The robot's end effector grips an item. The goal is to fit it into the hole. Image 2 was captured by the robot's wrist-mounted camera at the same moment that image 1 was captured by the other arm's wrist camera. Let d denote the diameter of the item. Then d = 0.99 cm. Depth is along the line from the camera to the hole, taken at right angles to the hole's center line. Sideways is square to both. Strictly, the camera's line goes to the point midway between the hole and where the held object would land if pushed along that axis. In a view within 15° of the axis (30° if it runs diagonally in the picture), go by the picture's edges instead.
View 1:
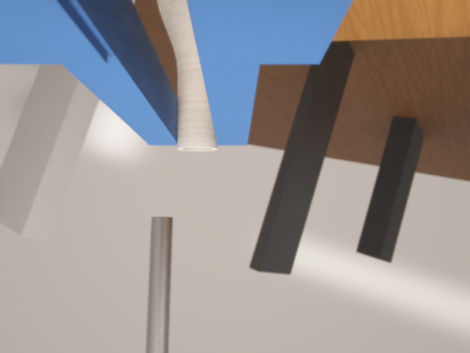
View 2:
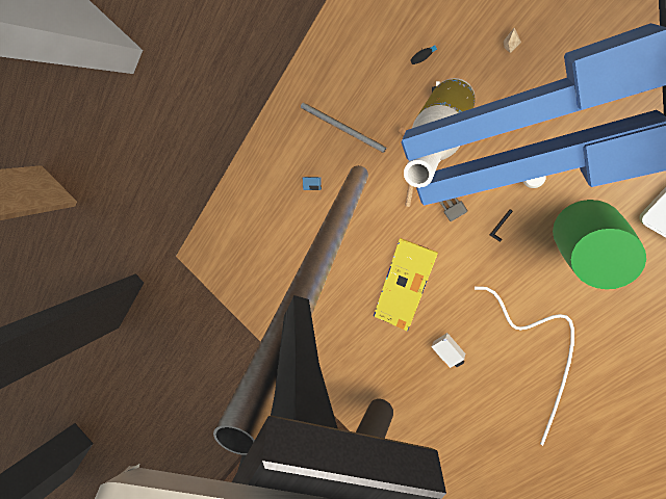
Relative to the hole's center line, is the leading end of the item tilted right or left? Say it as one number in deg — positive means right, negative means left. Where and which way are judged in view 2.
-5
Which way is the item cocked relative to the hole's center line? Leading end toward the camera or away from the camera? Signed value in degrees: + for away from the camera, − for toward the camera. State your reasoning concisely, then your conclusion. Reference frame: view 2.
If it were straight, the item would be seen about 30° from end-on
It's seen about 24° from end-on
Its rear end leans 30 - 24 = 6° toward the camera, so its leading end points away from the camera
=> 6
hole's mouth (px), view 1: (197, 149)
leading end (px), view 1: (162, 217)
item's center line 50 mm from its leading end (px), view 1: (157, 331)
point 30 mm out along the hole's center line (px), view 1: (197, 222)
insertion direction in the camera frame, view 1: [0.00, -1.00, 0.03]
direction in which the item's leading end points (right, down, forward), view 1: [0.00, -0.98, 0.17]
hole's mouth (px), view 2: (418, 174)
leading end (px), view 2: (358, 174)
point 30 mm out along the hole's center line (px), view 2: (406, 198)
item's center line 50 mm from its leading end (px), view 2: (337, 220)
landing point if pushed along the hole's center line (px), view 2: (374, 153)
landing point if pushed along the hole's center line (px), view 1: (162, 153)
